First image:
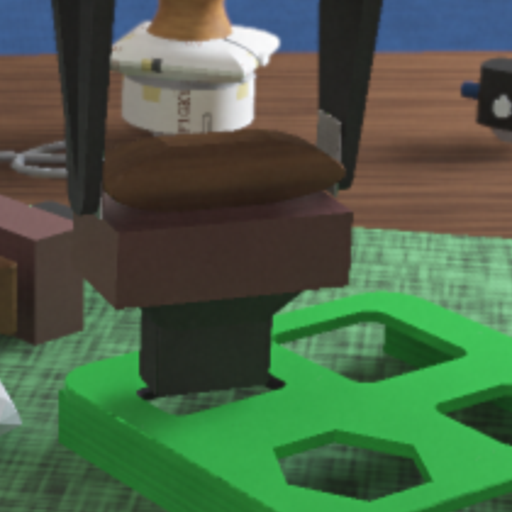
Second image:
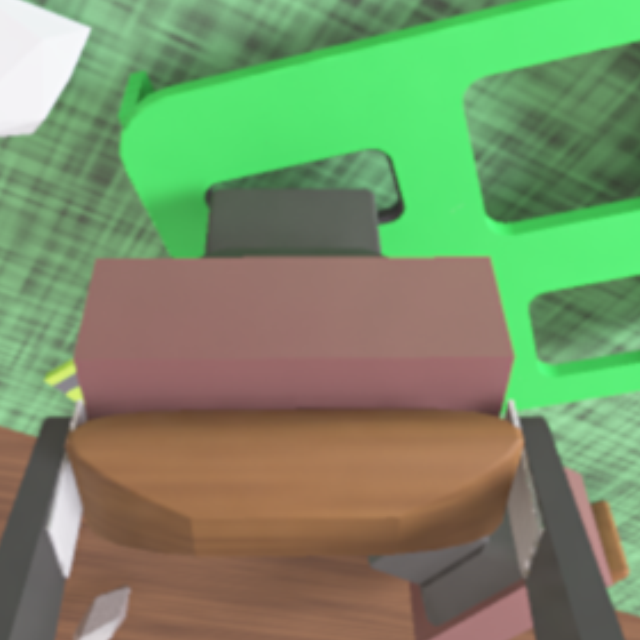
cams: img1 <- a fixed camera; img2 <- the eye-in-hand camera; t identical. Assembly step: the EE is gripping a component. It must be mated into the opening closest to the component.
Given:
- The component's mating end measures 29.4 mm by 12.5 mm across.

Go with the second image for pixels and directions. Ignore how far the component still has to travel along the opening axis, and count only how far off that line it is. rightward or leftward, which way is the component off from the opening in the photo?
leftward

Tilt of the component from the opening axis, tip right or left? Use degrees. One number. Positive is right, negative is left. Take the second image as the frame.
-1

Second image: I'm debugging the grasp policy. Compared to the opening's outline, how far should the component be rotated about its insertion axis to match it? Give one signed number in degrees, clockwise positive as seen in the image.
-16°

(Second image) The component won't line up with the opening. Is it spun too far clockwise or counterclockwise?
It's spun 16° too far clockwise.
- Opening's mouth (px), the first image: (211, 388)
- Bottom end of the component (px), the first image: (203, 382)
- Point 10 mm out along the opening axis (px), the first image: (213, 350)
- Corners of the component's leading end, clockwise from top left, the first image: (140, 379), (247, 367), (267, 385), (158, 397)
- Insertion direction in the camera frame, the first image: [0.00, 0.92, 0.39]
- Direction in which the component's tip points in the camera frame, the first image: [-0.01, 0.93, 0.38]
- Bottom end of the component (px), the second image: (292, 213)
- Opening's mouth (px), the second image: (305, 203)
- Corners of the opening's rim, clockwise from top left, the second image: (204, 189), (383, 149), (403, 216), (233, 251)
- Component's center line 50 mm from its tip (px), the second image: (294, 458)
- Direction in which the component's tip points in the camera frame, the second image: [-0.01, -0.59, 0.81]
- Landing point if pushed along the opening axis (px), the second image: (292, 205)
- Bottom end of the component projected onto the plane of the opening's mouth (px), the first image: (203, 390)

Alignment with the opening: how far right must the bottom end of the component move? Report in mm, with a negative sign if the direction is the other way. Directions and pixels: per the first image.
1.9

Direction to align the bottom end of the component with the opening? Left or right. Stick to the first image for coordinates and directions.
Right
